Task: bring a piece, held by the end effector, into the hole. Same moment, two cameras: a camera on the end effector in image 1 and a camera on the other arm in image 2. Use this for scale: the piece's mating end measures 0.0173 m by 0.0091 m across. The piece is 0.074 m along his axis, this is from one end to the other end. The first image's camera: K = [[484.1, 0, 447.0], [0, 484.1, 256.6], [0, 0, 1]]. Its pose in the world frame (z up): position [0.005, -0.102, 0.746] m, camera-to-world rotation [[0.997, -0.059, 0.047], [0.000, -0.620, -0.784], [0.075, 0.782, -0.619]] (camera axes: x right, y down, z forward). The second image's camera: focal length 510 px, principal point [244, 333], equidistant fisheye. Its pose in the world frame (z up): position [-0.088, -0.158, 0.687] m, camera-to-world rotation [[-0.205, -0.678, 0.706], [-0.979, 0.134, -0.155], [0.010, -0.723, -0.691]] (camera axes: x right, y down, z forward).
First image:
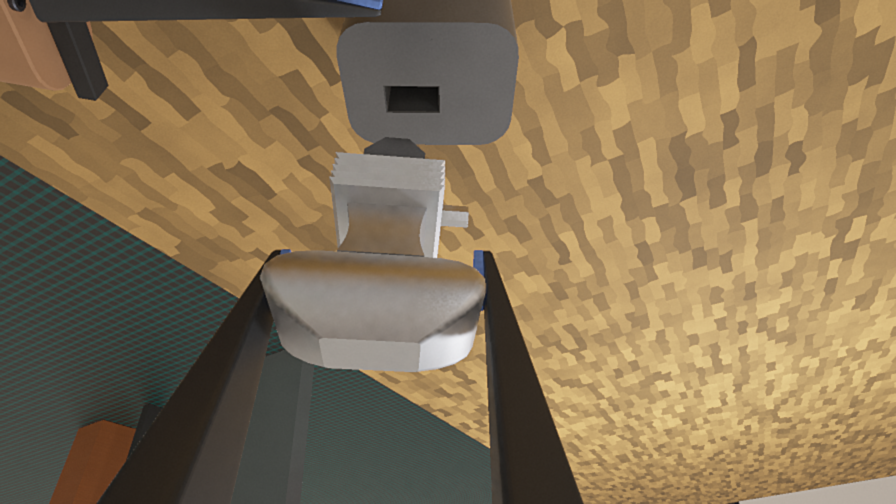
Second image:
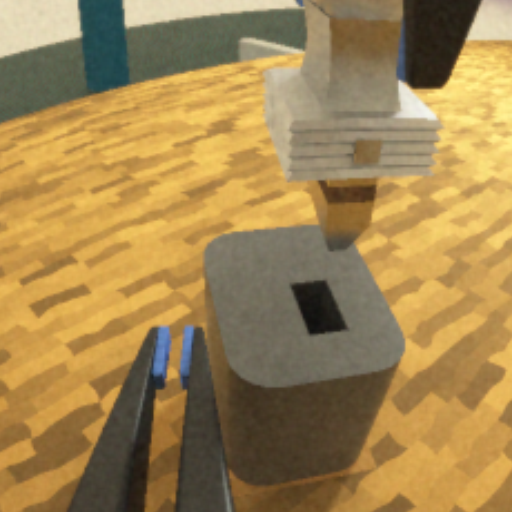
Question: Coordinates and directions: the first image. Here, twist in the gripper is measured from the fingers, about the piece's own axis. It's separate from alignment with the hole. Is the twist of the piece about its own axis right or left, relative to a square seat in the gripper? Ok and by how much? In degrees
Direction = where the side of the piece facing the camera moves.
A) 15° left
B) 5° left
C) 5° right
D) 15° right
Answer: C
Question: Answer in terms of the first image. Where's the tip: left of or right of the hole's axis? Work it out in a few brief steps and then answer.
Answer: Tip at [397, 143], hole at [412, 99]
Gap along the axis ≈ 23.9 mm
Pushed straight in, it lands at [402, 97]
Its miss has a component of 9.7 px left
Scale that way ≈ 3.0 px/mm
Offset = 9.7 / 3.0 = 3.2 mm
Answer: left
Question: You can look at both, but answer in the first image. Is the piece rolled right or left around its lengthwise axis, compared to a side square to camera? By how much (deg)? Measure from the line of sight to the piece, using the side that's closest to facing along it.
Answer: left, 5°
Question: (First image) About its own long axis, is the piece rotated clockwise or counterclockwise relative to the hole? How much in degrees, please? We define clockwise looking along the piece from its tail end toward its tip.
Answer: clockwise, 5°
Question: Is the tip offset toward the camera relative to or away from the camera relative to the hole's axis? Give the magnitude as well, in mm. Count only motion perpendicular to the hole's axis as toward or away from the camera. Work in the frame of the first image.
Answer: toward, 0.2 mm
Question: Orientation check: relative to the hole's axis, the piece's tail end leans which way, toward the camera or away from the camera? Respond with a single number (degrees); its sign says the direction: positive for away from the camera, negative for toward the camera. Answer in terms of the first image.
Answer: -3
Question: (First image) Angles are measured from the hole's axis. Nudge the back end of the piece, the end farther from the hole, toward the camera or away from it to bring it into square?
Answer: Away from it
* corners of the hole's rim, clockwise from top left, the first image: [384, 86], [438, 87], [438, 112], [387, 111]
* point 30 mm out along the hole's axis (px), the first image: [406, 158]
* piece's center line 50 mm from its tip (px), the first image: [381, 268]
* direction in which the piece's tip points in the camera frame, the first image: [0.01, -0.75, 0.66]
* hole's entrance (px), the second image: [318, 306]
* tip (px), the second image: [333, 240]
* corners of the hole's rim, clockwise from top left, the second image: [290, 284], [325, 280], [346, 329], [310, 334]
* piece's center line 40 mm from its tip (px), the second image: [348, 65]
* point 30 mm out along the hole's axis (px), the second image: [335, 209]
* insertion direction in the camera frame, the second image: [-0.03, 0.66, 0.75]
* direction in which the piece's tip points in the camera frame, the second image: [0.03, 0.66, 0.75]
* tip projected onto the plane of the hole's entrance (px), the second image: [319, 315]
